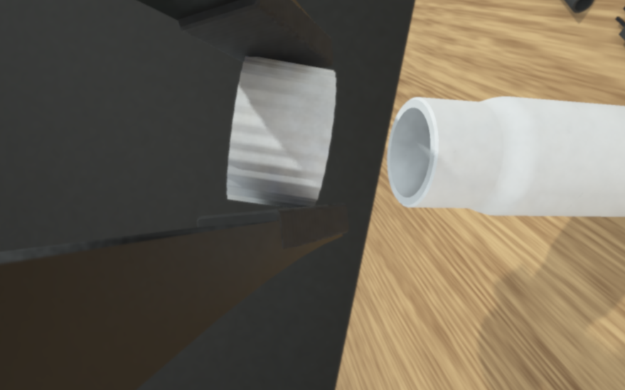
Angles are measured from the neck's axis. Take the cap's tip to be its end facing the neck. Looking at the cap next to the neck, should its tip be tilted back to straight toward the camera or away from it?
Its tip should be tilted back away from the camera.

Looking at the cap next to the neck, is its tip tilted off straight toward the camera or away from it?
Its tip is tilted off toward the camera.

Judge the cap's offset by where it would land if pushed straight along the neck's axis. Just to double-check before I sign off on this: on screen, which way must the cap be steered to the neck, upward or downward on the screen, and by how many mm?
Downward, 2 mm

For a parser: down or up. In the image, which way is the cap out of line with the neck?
up

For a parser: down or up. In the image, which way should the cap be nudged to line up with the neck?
down

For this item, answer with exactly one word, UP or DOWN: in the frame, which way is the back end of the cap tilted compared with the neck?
UP
